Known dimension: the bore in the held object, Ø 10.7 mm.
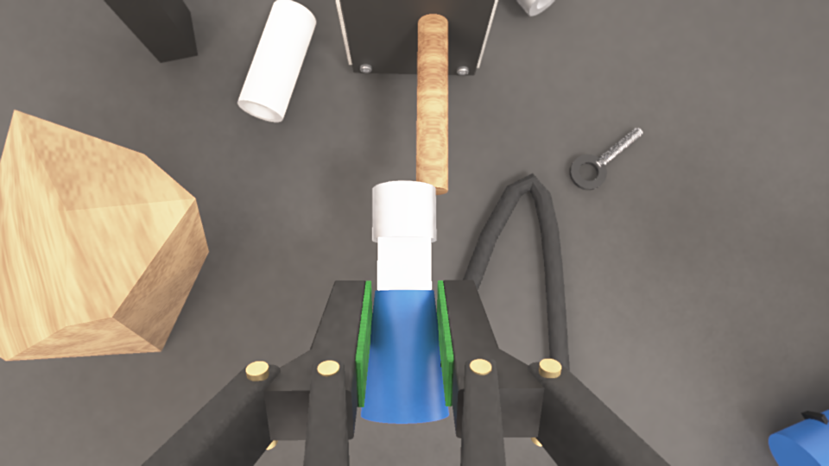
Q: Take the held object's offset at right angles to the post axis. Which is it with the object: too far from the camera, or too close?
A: Too close to the camera, 4.6 mm.

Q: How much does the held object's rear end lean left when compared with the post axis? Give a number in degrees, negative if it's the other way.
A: -1

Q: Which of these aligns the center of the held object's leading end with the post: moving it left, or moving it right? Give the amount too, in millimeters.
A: Right, 8.5 mm

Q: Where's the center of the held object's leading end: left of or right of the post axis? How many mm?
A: Left, 8.5 mm

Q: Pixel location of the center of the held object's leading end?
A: [404, 188]

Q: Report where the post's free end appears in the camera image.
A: [431, 191]

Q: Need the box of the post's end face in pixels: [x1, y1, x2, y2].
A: [416, 186, 447, 195]

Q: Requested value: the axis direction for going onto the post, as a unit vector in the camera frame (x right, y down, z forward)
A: [0.01, -0.98, 0.20]

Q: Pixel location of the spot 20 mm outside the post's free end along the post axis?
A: [431, 254]

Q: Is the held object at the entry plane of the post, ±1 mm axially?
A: Yes

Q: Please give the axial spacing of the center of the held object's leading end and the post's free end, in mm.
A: 0.5 mm

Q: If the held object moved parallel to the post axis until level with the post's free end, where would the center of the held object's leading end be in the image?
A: [404, 186]
